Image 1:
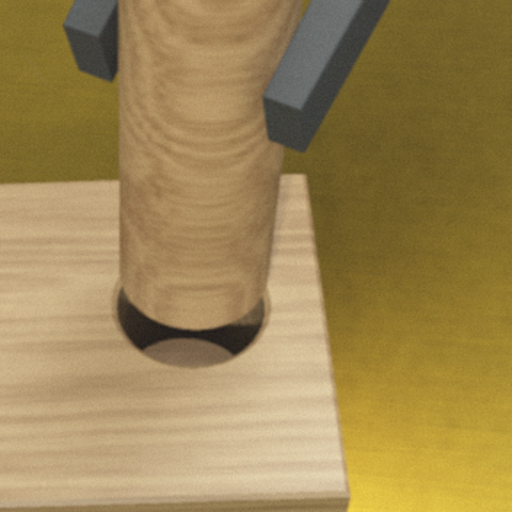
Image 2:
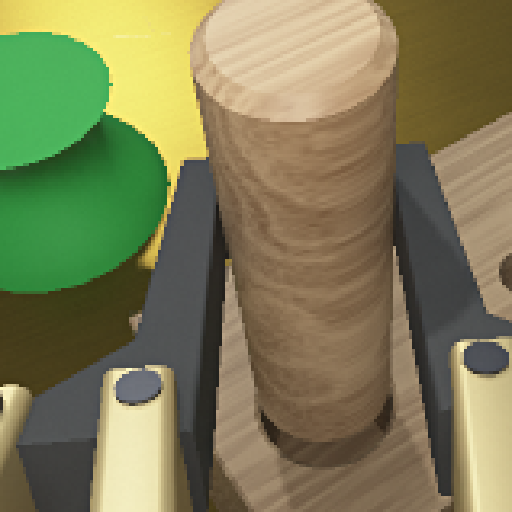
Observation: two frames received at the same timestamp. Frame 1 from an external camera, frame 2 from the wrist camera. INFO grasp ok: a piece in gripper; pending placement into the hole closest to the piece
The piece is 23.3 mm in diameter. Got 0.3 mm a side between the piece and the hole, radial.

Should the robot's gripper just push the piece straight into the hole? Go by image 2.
Yes. It's lined up and straight, so slide it straight in.
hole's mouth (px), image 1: [190, 303]
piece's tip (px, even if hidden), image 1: [193, 278]
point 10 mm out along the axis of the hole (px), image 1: [193, 263]
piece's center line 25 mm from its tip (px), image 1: [199, 168]
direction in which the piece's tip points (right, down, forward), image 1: [0.03, 0.57, 0.82]
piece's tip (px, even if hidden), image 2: [323, 383]
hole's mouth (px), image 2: [326, 400]
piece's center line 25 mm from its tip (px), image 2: [316, 307]
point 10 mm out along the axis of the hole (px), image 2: [323, 373]
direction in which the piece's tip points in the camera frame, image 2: [0.00, 0.64, 0.77]
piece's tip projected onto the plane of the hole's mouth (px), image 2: [325, 401]
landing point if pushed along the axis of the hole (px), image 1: [191, 303]
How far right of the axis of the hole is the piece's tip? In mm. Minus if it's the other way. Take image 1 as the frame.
0.1
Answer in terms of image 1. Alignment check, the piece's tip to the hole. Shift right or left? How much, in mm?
0.1 mm left
